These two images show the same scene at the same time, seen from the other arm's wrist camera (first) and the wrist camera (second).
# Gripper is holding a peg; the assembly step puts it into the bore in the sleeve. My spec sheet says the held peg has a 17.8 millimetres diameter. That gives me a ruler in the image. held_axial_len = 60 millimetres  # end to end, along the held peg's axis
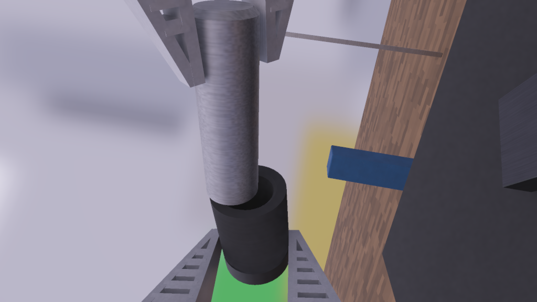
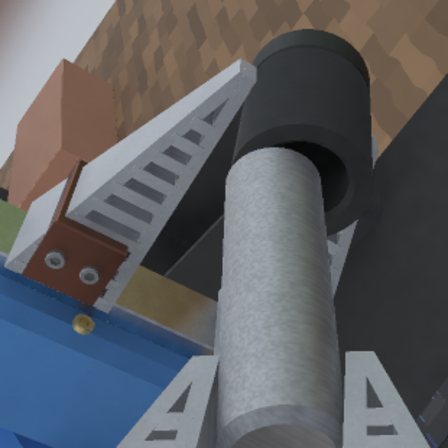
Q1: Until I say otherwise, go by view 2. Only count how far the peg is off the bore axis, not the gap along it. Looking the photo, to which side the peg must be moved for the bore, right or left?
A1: Right

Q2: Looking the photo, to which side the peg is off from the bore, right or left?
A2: Left

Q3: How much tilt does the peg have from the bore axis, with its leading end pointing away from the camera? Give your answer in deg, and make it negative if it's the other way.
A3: -1.0

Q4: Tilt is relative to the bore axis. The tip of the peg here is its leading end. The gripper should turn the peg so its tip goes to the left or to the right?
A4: So the tip goes to the right.

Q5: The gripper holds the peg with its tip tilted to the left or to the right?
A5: The tip is tilted to the left.
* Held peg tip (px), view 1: (232, 190)
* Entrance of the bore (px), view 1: (248, 188)
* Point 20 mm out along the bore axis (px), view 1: (241, 142)
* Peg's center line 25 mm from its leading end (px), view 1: (229, 129)
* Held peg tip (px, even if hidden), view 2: (273, 180)
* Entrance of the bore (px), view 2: (301, 184)
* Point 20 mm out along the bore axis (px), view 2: (295, 254)
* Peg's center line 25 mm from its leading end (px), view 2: (276, 273)
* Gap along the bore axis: 0.9 mm
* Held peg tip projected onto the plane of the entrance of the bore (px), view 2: (273, 177)
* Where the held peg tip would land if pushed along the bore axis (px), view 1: (232, 192)

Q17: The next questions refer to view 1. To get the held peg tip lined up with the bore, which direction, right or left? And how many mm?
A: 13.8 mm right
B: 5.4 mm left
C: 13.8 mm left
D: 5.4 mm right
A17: D

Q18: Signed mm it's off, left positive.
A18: 5.4 mm
